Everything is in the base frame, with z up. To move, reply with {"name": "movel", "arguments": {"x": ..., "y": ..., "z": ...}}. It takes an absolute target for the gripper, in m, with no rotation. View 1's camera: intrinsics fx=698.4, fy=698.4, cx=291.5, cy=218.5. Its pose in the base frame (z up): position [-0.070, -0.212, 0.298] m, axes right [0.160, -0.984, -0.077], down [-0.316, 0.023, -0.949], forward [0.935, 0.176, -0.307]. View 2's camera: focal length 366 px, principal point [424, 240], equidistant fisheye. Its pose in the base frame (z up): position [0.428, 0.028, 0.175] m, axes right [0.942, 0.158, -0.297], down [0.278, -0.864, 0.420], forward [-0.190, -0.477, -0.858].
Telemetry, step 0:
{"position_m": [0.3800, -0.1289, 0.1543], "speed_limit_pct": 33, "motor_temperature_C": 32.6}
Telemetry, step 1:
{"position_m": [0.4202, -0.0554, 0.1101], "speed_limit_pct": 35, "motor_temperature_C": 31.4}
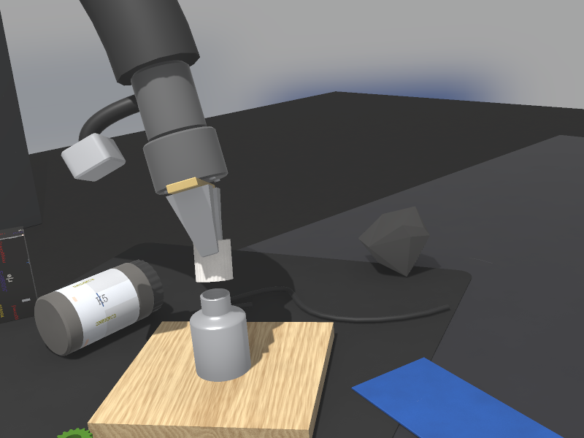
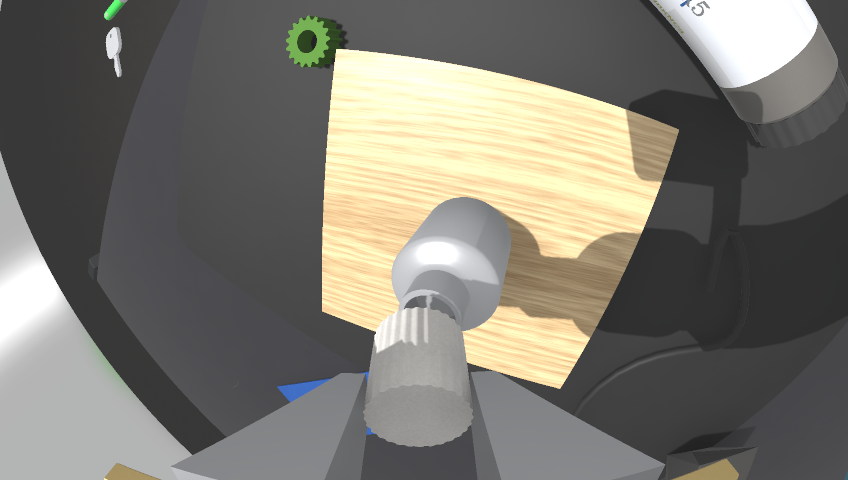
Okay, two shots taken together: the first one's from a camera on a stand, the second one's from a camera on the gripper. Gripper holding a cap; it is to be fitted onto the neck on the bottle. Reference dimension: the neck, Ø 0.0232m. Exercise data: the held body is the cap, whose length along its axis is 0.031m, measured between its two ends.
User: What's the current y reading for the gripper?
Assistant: -0.0554

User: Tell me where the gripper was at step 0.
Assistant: [0.3800, -0.1289, 0.1543]

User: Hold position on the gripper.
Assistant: {"name": "movel", "arguments": {"x": 0.4202, "y": -0.0554, "z": 0.1101}}
